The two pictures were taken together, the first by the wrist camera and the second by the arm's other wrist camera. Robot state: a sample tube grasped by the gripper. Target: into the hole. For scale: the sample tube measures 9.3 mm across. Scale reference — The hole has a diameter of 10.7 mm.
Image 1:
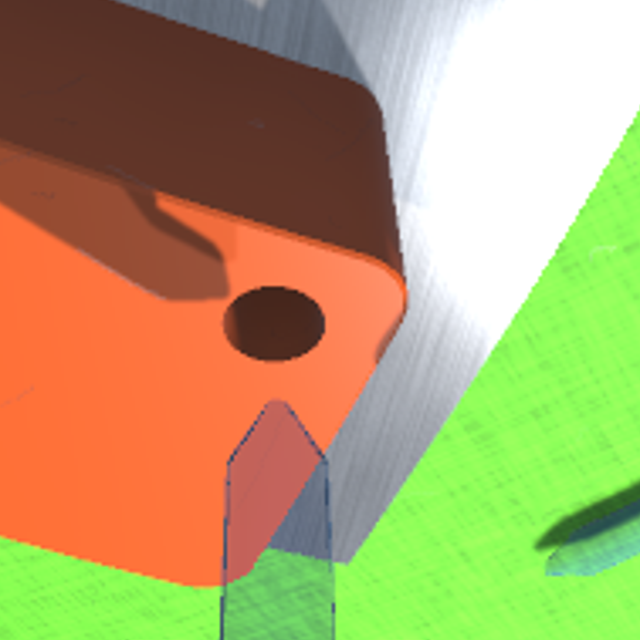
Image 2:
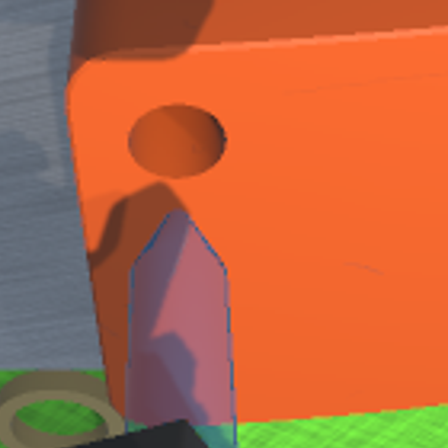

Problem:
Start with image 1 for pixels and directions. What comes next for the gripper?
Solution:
It's lined up and straight, so guide it straight in.
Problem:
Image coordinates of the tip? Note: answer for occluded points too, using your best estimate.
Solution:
(277, 407)
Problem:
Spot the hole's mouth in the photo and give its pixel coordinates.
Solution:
(273, 324)
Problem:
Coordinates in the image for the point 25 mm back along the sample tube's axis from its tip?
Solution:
(277, 612)
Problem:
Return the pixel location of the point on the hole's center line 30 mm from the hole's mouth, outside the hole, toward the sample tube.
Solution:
(273, 545)
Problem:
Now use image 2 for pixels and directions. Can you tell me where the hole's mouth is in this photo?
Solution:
(177, 142)
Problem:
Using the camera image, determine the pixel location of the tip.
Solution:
(177, 218)
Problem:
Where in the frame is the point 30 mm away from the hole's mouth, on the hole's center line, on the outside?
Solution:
(181, 350)
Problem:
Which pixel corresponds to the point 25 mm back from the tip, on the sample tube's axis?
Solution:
(180, 413)
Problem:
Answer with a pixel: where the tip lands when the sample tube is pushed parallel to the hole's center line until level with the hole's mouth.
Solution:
(175, 140)
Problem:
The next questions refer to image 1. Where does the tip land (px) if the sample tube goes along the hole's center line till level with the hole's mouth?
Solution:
(277, 325)
